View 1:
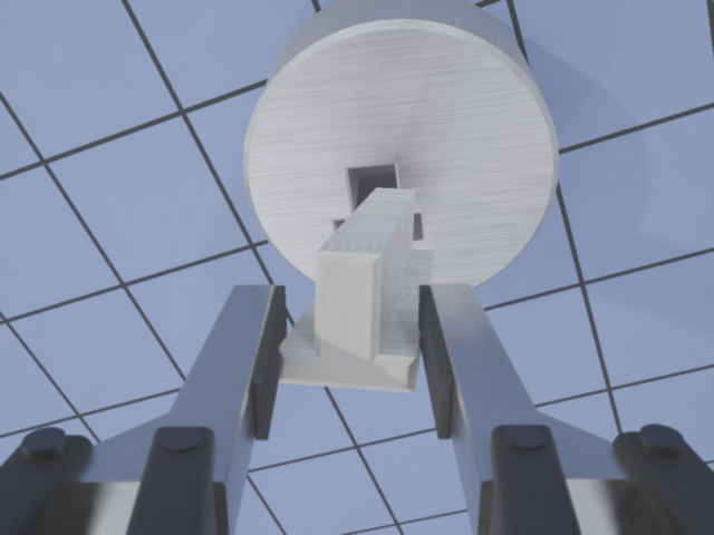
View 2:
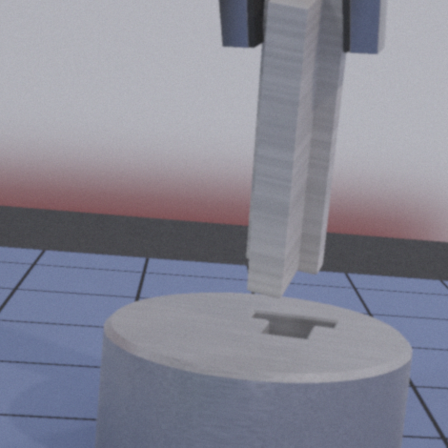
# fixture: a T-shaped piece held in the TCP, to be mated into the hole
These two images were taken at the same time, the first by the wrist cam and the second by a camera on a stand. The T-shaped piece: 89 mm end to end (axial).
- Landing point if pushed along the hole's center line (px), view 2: (271, 323)
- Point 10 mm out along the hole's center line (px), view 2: (292, 292)
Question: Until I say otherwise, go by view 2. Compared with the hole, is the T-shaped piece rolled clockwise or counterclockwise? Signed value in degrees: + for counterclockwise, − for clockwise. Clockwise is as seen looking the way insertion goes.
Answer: -7
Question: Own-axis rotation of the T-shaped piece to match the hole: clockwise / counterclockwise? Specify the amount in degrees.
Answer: Counterclockwise, 7 degrees
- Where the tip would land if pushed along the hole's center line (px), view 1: (394, 204)
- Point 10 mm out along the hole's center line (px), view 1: (375, 224)
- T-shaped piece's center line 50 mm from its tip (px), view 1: (373, 269)
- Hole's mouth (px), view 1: (376, 207)
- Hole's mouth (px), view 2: (289, 325)
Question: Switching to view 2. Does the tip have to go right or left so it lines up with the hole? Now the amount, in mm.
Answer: Right, 5.5 mm
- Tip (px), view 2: (275, 277)
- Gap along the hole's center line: 13.9 mm
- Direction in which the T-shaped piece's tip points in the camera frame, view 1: [0.14, -0.22, 0.97]
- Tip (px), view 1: (394, 228)
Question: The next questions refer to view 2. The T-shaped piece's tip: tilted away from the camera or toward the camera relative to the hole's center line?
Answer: Away
